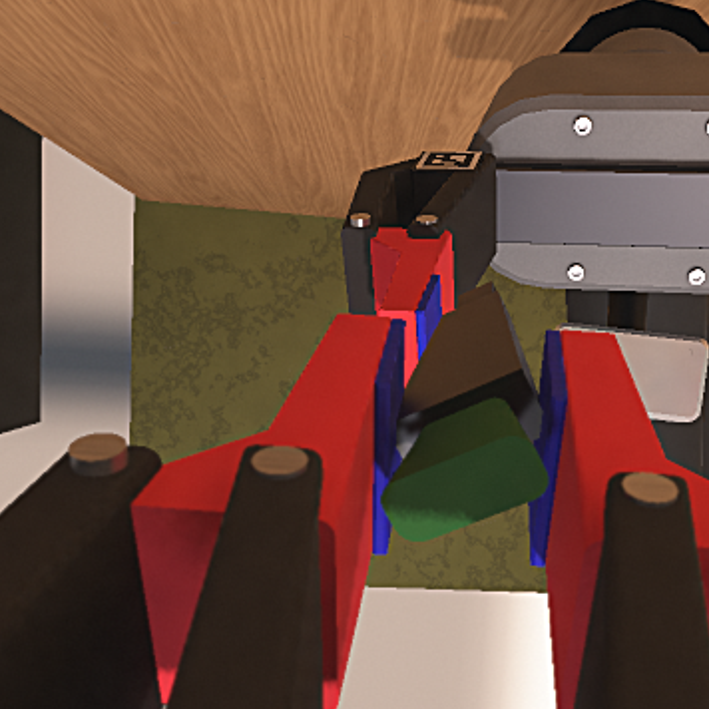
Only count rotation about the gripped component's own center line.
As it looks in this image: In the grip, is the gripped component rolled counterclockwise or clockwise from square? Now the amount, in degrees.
29.1° counterclockwise
